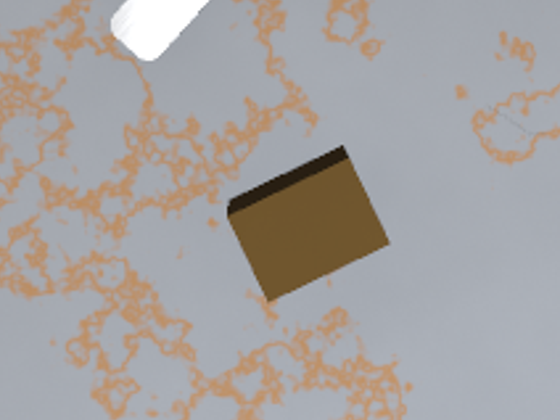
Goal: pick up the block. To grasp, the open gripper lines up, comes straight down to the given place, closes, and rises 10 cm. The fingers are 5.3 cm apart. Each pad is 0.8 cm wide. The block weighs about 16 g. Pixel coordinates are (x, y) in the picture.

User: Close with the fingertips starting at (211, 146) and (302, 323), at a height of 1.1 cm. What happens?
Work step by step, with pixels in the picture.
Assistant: Way in: clear.
The fingers overlap it by 0.9 cm from their tips.
Width at the pads: 2.4 cm
Once gripped, the pads press on it head-on.
Weight: about 16 g
Center of mass: (306, 221), 1.5 cm horizontally from the middle of where it's gripped
The pads can hold that.
Answer: It's held firmly, and lifts cleanly.
